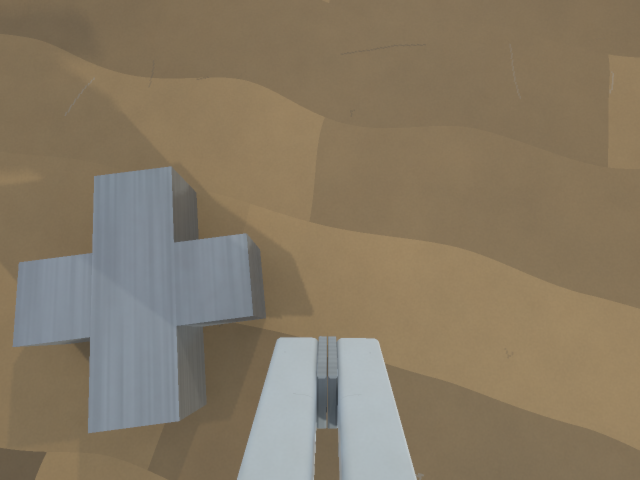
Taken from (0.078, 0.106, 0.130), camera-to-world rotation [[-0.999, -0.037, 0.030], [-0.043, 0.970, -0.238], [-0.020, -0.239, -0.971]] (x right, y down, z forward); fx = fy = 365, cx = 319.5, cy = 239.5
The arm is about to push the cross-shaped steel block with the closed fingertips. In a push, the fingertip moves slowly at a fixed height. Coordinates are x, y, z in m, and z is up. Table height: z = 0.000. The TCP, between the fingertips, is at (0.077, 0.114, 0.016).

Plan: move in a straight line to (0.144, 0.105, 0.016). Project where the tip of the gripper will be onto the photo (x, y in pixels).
(111, 318)

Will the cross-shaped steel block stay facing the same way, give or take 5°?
No

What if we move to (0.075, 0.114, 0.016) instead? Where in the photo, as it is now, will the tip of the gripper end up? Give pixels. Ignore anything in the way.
(334, 358)
